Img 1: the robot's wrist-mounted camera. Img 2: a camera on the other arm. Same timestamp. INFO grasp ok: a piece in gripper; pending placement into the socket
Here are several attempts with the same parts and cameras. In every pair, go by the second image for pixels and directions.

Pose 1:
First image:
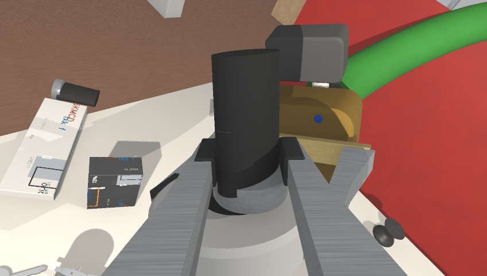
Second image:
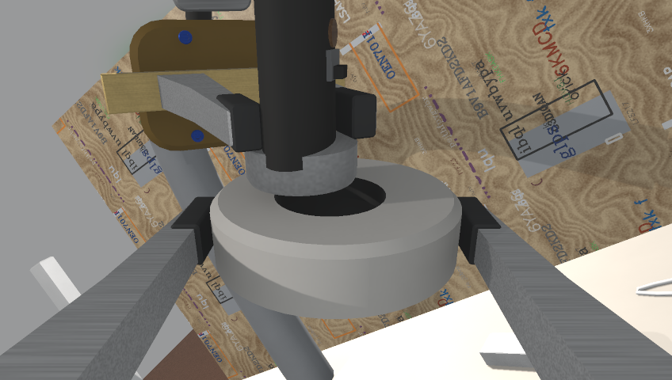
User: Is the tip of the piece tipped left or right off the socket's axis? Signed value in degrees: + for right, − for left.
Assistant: 0
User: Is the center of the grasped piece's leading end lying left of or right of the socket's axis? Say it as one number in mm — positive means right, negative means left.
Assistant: -7.1
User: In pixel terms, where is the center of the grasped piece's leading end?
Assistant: (302, 177)
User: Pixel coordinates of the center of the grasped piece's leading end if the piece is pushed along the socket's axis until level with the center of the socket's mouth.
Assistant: (302, 189)

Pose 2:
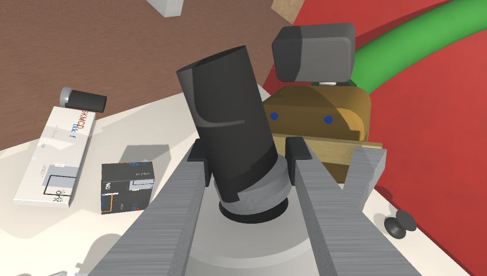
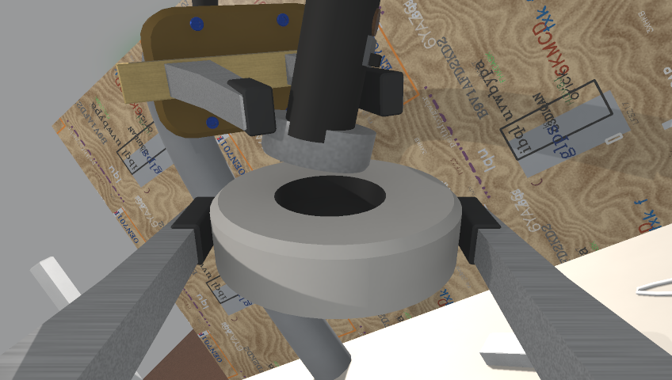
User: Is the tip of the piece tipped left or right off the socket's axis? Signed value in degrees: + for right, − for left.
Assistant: -12
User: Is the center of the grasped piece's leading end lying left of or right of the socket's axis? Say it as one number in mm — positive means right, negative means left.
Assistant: -3.8
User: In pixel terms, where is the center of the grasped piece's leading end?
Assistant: (315, 157)
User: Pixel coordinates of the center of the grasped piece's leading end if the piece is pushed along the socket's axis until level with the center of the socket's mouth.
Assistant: (315, 187)
